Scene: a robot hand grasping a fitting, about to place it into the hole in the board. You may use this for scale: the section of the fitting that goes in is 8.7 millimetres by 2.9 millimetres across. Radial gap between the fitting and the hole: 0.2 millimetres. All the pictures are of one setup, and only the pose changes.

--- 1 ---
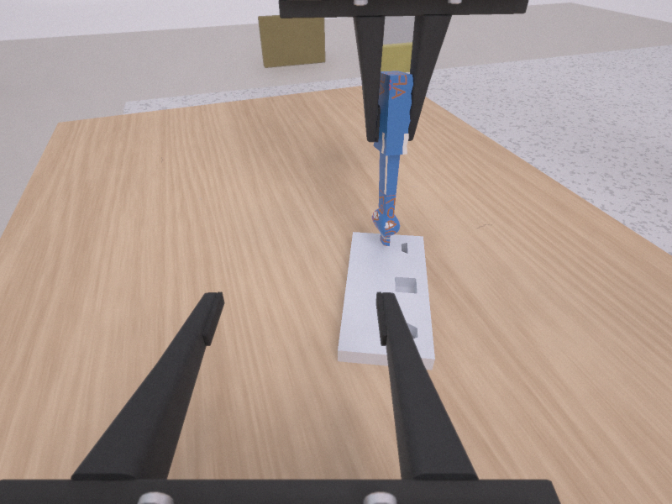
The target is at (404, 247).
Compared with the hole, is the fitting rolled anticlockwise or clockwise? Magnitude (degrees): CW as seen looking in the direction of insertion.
anticlockwise, 20.4 degrees

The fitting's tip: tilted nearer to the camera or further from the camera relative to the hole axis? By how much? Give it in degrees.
nearer, 9.8 degrees

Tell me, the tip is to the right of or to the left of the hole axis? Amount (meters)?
left, 0.0110 m
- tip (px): (384, 242)
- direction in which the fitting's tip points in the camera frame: [0.01, 0.86, 0.51]

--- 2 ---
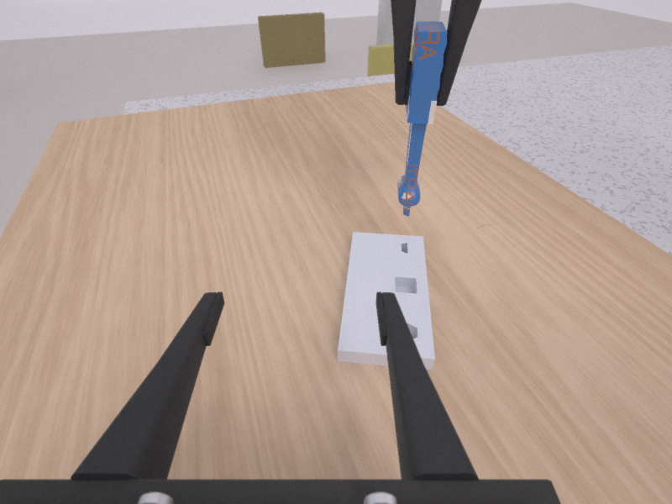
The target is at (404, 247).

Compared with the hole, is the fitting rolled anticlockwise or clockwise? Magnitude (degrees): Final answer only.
anticlockwise, 0.5 degrees

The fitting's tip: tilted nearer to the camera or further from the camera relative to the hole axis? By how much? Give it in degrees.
further, 1.5 degrees

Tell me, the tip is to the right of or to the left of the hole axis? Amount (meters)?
left, 0.0018 m
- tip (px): (405, 211)
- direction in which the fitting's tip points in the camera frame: [0.01, 0.74, 0.67]

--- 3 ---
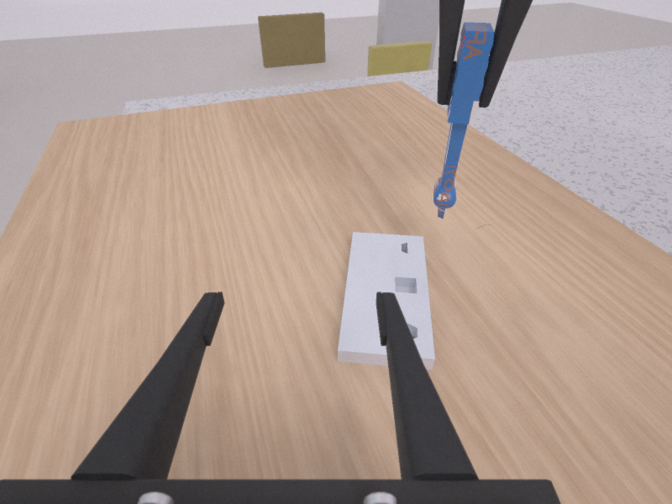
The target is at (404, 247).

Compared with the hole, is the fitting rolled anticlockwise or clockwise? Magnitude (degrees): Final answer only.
clockwise, 5.9 degrees

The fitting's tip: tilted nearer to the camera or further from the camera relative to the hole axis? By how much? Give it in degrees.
nearer, 0.1 degrees

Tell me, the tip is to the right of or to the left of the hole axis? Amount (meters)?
right, 0.0152 m
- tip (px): (440, 214)
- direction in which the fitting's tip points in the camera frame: [0.01, 0.76, 0.65]

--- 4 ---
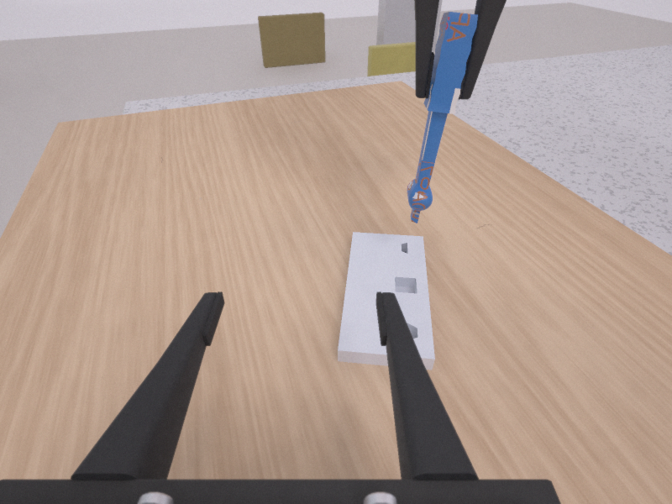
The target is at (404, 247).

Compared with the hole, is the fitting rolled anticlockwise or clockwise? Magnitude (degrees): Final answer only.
0.0 degrees

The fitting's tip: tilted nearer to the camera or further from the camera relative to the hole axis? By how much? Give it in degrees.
nearer, 10.9 degrees

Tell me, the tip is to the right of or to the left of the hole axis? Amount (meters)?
right, 0.0025 m
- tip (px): (413, 219)
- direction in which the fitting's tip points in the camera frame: [-0.10, 0.86, 0.51]

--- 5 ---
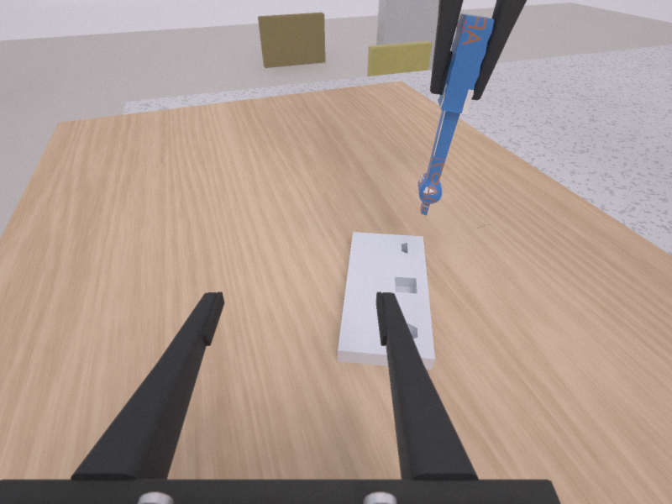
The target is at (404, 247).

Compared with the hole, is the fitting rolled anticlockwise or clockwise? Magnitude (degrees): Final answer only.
clockwise, 1.9 degrees

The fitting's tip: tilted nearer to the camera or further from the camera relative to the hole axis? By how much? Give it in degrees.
nearer, 7.3 degrees

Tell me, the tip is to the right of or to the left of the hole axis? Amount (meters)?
right, 0.0067 m
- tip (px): (423, 211)
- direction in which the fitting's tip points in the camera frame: [-0.11, 0.82, 0.56]

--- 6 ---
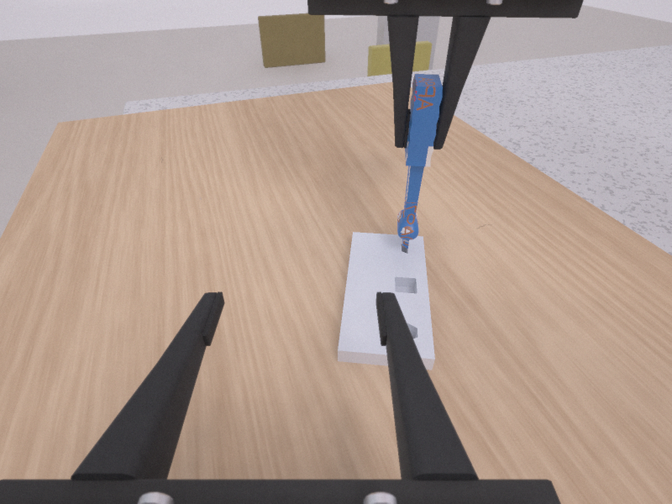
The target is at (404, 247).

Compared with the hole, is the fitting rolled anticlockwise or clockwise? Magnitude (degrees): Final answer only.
0.0 degrees

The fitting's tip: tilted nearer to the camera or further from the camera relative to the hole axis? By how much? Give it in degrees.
0.0 degrees

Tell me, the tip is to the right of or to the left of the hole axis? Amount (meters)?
0.0000 m
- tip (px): (405, 243)
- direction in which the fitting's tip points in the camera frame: [0.01, 0.76, 0.65]

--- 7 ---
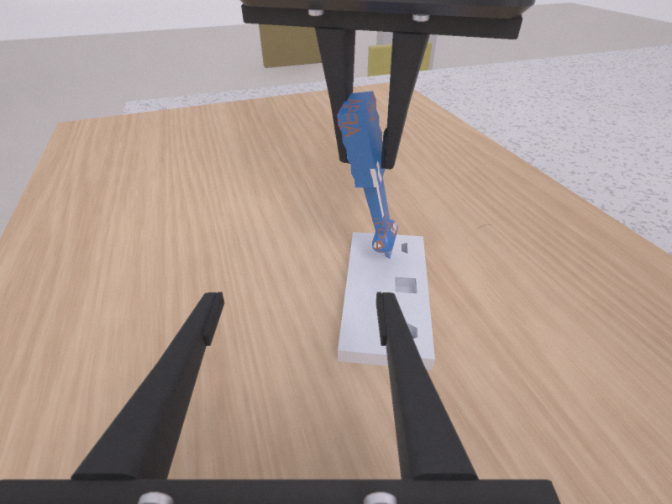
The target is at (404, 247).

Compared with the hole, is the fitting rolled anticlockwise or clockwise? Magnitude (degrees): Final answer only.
clockwise, 11.6 degrees

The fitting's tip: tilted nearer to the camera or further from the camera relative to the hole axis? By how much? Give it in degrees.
further, 8.3 degrees

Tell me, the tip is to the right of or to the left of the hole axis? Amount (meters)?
left, 0.0077 m
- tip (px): (389, 252)
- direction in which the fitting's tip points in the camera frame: [0.25, 0.67, 0.70]

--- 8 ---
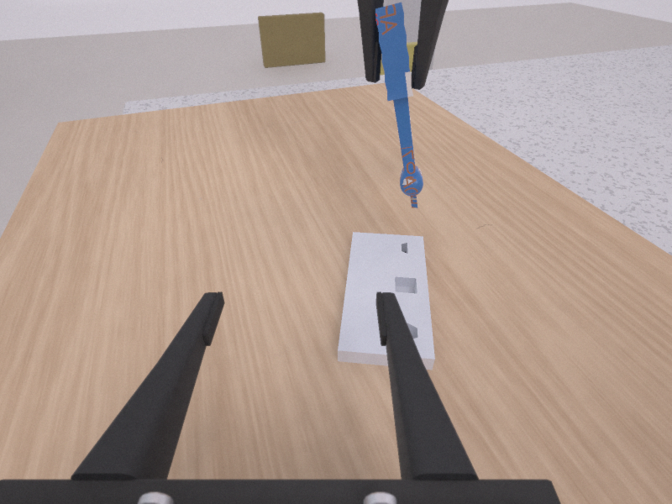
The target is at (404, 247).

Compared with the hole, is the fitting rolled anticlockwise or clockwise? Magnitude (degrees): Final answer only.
clockwise, 0.6 degrees

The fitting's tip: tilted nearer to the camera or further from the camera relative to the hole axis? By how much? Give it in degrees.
nearer, 11.4 degrees

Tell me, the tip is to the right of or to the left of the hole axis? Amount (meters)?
right, 0.0019 m
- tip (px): (414, 205)
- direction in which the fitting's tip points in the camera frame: [0.21, 0.88, 0.43]
